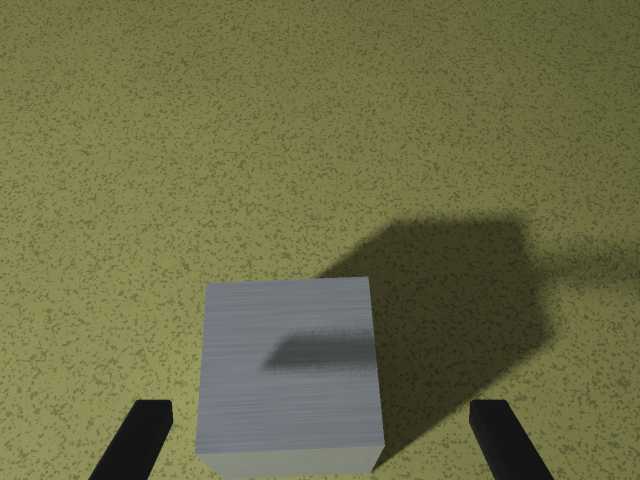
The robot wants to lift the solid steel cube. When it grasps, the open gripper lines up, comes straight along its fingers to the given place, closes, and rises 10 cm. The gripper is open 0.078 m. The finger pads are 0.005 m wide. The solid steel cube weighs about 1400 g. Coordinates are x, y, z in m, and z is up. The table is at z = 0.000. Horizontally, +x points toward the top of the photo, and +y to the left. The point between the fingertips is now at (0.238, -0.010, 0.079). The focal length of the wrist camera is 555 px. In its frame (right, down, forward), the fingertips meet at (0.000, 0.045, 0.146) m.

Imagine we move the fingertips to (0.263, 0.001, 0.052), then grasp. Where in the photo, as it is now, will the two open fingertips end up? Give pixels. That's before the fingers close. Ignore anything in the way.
(168, 355) and (405, 355)

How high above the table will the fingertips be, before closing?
0.052 m

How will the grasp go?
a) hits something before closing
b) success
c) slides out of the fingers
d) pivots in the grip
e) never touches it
b
